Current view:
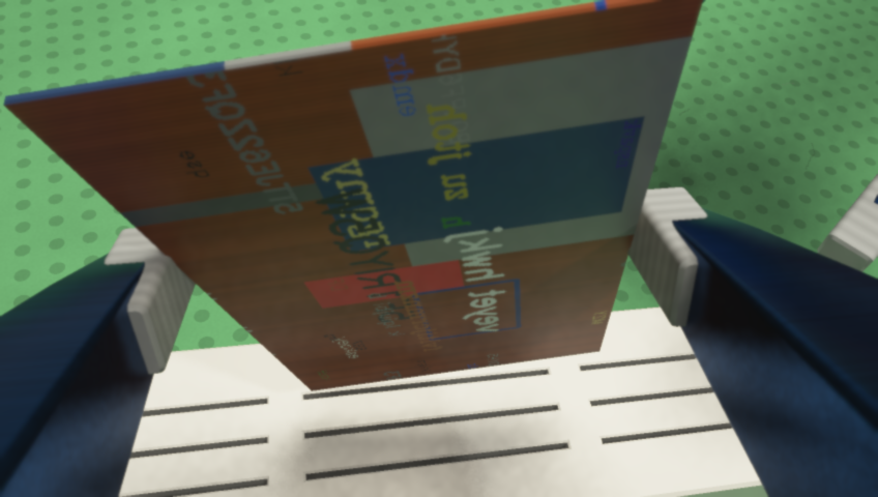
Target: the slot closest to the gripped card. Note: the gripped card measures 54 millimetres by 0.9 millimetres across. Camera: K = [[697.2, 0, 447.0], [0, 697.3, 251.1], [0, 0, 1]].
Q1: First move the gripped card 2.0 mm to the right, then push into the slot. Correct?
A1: No. That move goes the wrong way. Swing the gripped card's upper end 9 deg to the right and 13 deg further from the camera, pivoting on its tip. Turn it 3 deg anticlockwise, as seen from its upper end. Move the gripped card 2.0 mm to the left. Then push it straight in.
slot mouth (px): [435, 420]
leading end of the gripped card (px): [454, 369]
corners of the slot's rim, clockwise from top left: [309, 431], [553, 404], [554, 409], [309, 437]
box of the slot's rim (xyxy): [309, 404, 554, 437]
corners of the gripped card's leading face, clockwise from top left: [318, 385], [591, 348], [592, 353], [319, 390]
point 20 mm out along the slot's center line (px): [442, 376]
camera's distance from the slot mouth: 15.2 cm
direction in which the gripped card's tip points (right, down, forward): [0.10, 0.44, 0.89]
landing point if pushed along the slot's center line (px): [444, 420]
